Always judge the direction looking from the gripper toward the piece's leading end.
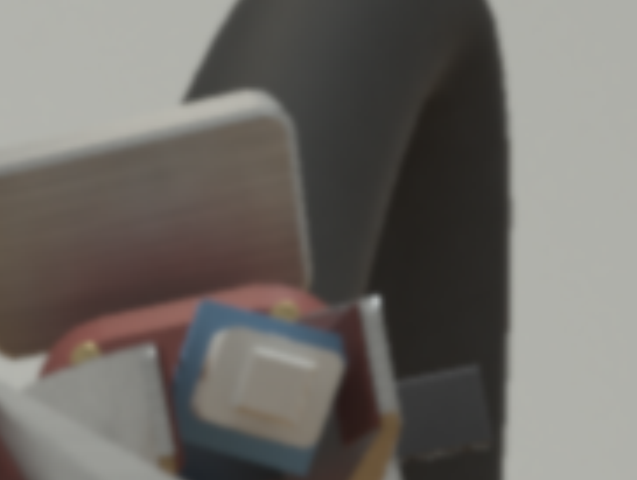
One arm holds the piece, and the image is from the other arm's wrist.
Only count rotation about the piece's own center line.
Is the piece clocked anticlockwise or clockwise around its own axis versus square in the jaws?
Anticlockwise
